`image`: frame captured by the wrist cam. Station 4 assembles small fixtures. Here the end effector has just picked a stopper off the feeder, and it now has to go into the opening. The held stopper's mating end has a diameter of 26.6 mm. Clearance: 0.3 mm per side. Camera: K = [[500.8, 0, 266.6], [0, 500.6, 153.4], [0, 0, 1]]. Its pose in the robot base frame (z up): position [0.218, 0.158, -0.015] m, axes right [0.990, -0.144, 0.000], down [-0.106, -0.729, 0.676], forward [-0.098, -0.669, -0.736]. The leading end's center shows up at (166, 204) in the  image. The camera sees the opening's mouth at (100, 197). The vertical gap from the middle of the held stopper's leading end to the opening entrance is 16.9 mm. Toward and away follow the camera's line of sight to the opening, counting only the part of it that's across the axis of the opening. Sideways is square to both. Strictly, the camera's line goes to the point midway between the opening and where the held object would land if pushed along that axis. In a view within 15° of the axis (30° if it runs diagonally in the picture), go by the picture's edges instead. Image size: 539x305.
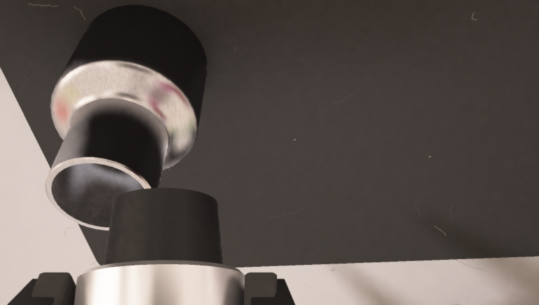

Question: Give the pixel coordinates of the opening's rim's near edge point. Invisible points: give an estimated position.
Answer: (107, 165)
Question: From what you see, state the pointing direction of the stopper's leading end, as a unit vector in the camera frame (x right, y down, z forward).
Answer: [-0.04, -0.92, 0.39]
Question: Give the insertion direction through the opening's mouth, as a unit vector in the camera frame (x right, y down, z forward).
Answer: [0.00, -0.68, 0.74]
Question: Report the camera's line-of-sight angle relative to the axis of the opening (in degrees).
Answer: 50 degrees
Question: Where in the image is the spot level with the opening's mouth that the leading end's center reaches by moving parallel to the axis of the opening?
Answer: (175, 156)
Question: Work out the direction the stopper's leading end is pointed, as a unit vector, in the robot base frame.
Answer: [0.02, 0.42, -0.91]
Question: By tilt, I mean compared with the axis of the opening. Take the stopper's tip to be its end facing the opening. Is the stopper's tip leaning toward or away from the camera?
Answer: It's leaning toward the camera.
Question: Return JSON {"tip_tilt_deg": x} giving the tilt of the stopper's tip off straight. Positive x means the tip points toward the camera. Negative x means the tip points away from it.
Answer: {"tip_tilt_deg": 23}
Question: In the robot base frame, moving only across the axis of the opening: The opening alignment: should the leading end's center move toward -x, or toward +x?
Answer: -x
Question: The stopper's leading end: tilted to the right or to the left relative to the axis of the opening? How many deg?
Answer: left, 11 degrees
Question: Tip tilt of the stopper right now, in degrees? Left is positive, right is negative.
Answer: +11°
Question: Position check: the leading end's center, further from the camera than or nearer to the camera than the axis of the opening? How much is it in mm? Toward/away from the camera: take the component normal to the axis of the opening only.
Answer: nearer, 23 mm
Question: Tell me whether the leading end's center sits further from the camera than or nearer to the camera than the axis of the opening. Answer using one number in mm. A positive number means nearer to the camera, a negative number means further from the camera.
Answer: 23
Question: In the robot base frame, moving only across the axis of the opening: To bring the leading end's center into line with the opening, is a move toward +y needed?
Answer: no
